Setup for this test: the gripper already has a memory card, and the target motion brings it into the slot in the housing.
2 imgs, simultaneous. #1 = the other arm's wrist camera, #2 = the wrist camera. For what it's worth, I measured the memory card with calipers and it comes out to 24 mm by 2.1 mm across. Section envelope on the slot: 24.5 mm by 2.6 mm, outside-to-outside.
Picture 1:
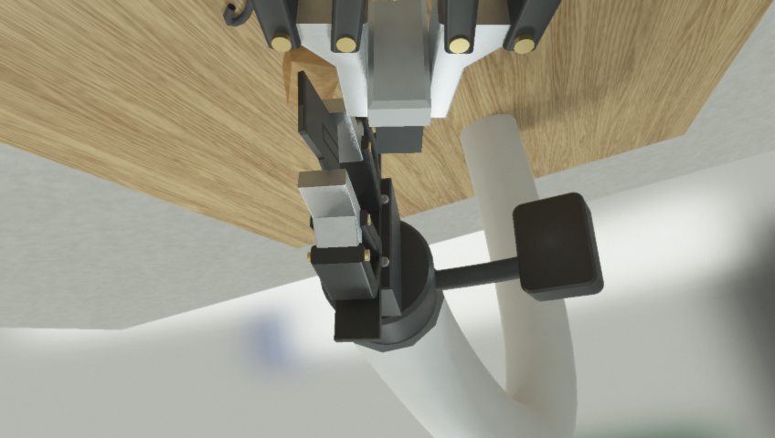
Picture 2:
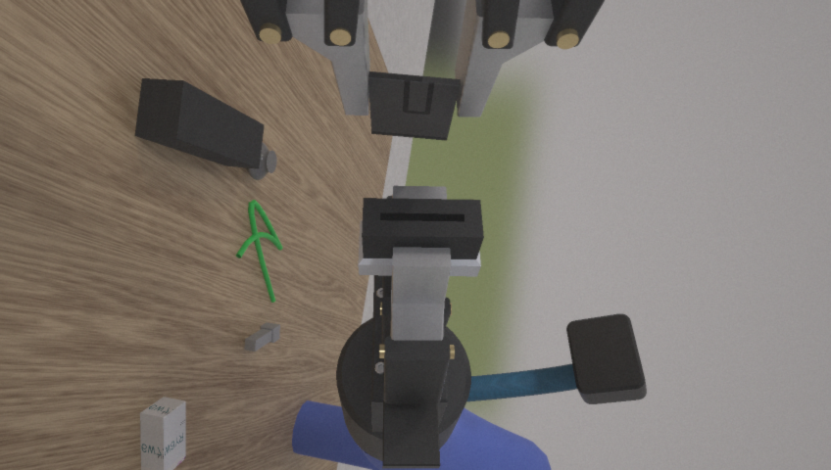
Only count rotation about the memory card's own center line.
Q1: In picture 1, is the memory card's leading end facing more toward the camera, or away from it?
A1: toward

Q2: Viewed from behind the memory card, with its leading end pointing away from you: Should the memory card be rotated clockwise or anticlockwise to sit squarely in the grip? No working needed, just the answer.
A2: anticlockwise

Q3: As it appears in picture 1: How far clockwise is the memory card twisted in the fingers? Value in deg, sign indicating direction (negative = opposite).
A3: -5

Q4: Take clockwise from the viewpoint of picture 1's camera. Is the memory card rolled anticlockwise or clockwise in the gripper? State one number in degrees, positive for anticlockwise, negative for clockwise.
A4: 5

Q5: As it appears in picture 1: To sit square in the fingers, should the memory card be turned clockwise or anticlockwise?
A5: clockwise
